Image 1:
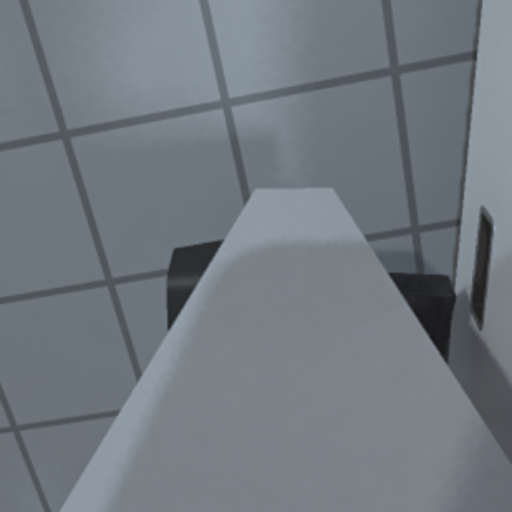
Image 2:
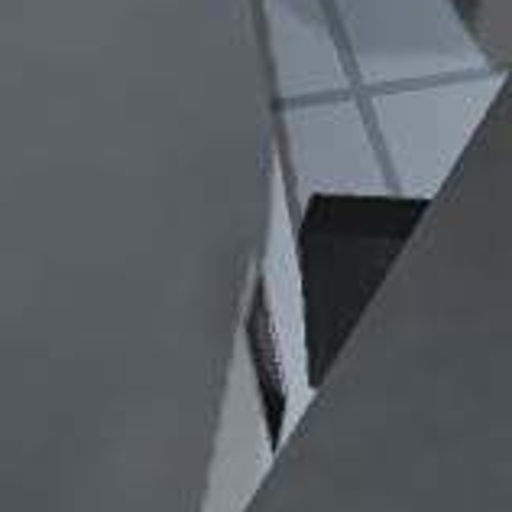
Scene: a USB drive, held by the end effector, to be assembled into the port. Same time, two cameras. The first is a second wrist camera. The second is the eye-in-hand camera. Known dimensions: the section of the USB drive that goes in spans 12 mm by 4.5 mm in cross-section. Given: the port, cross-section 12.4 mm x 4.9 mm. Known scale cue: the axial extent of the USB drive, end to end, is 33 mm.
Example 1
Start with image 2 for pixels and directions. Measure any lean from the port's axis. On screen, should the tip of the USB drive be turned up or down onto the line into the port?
down

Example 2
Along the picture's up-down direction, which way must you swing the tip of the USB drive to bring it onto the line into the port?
Downward

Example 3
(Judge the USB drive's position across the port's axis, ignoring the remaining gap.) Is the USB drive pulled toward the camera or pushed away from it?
pulled

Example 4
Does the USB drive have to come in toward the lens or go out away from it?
out

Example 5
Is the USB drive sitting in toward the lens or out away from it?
in

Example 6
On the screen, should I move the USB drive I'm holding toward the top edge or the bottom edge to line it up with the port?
bottom

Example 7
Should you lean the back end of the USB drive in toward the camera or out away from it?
toward
